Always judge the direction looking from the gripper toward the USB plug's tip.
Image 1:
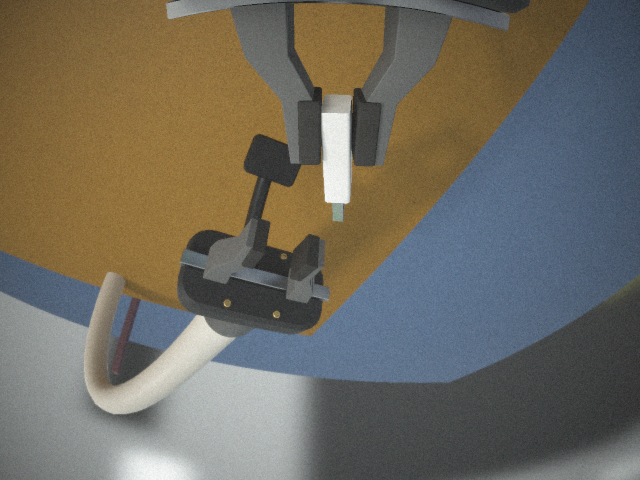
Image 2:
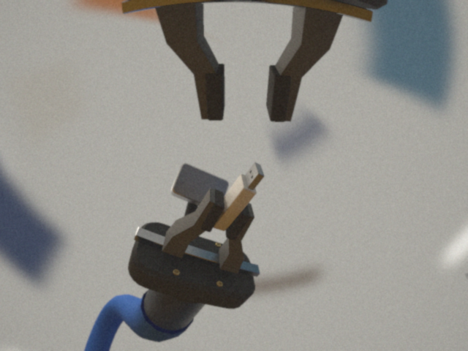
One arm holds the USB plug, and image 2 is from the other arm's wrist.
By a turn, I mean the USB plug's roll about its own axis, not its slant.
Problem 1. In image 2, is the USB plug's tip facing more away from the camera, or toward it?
toward
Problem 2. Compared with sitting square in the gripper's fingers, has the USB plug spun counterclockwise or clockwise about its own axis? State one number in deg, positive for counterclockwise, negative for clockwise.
-6.0
